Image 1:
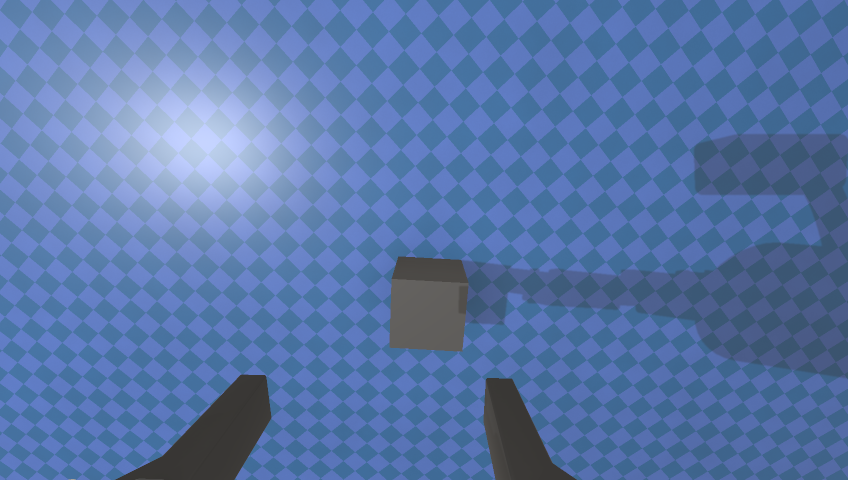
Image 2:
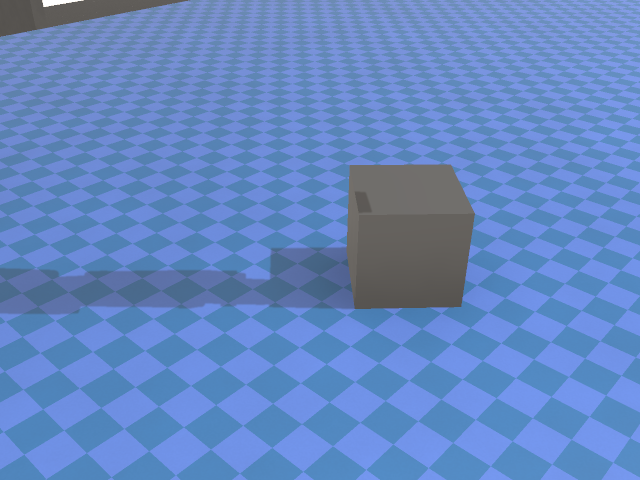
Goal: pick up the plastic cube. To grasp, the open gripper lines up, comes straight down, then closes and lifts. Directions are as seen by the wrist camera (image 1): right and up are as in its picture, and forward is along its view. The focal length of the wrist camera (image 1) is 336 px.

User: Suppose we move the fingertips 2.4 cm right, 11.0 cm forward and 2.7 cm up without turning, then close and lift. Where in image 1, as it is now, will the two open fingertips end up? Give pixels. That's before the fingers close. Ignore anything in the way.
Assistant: (386, 275) and (491, 276)

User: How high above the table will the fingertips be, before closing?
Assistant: 2.8 cm

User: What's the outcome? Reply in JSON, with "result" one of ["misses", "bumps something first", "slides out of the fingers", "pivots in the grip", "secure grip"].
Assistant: {"result": "secure grip"}

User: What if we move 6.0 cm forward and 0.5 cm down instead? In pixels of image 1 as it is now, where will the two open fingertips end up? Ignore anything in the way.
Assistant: (325, 350) and (462, 352)

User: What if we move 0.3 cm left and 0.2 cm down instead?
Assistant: (260, 402) and (475, 405)

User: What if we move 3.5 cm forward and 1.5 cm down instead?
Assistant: (307, 394) and (469, 396)

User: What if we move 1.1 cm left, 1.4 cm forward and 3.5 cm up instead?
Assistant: (257, 278) and (446, 280)

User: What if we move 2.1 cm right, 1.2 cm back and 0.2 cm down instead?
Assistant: (326, 425) and (569, 429)

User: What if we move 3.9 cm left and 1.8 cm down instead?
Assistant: (144, 454) and (359, 458)

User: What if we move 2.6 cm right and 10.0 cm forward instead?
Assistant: (386, 320) and (497, 322)
